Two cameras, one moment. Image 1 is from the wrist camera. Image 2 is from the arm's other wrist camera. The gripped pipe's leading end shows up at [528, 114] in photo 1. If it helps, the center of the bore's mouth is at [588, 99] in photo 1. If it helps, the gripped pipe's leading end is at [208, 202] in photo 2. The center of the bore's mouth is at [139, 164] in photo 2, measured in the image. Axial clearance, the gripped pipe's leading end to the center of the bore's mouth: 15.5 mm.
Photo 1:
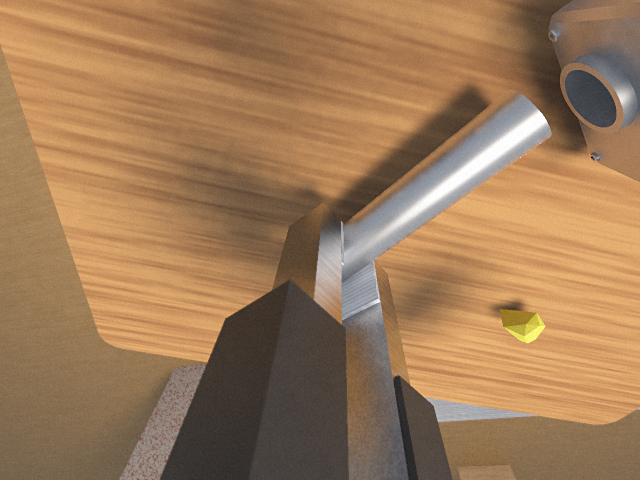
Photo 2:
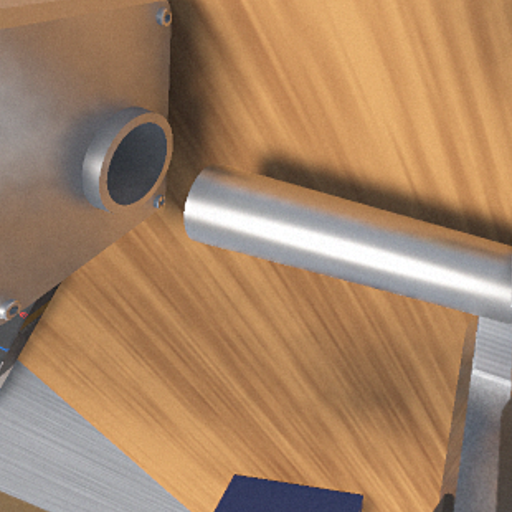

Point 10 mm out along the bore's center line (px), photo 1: [555, 119]
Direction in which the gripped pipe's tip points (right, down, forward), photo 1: [0.70, -0.58, -0.41]
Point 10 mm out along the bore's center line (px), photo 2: [181, 179]
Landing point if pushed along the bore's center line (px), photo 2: [146, 180]
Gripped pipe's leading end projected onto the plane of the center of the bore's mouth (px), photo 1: [577, 82]

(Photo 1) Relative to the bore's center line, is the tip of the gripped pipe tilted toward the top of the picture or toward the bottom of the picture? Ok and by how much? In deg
Up, 5.5 deg

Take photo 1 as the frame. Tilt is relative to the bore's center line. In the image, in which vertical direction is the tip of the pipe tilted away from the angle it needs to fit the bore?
Up

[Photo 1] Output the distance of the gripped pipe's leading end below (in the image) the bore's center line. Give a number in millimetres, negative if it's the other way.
-6.5

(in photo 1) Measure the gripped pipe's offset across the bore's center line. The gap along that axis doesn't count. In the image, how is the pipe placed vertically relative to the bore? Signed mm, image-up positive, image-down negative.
+6.5 mm

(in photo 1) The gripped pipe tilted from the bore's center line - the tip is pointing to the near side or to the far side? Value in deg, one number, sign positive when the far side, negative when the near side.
-3.0

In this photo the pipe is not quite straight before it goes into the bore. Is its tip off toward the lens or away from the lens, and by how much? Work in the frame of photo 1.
Toward the lens, 3.0°

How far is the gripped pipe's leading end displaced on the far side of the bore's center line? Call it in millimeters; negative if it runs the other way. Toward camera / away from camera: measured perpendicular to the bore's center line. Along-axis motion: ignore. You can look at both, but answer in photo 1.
-0.6

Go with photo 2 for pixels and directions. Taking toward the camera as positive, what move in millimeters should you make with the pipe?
5.8 mm
